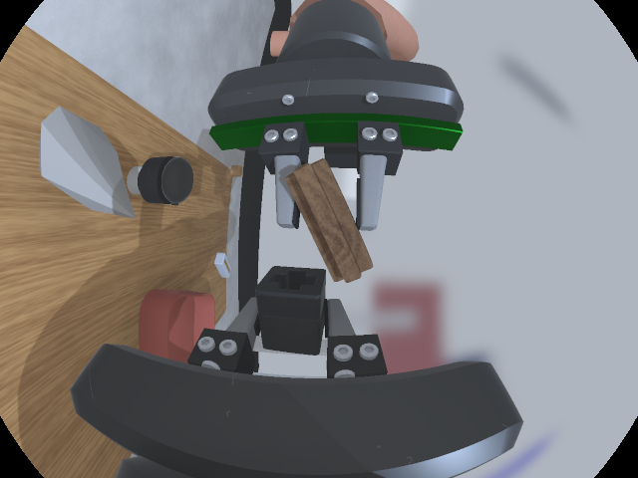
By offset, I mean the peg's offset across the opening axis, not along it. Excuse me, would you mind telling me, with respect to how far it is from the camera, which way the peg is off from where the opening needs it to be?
Too near the camera

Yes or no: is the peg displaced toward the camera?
Yes

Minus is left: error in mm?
23.8 mm

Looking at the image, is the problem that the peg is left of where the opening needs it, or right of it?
It's right of it.

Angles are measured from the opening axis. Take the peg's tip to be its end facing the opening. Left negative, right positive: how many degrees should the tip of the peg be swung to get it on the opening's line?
-26°

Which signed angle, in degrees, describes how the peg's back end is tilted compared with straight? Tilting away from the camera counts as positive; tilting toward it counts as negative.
+5°
